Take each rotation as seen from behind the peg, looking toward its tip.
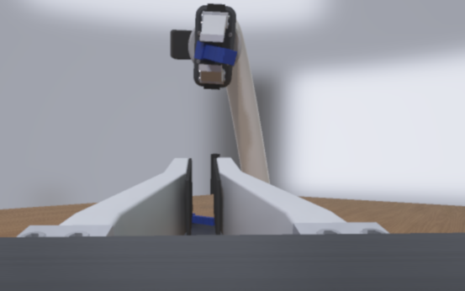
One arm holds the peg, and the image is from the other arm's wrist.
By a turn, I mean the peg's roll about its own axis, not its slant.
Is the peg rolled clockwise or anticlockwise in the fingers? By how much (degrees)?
anticlockwise, 11 degrees
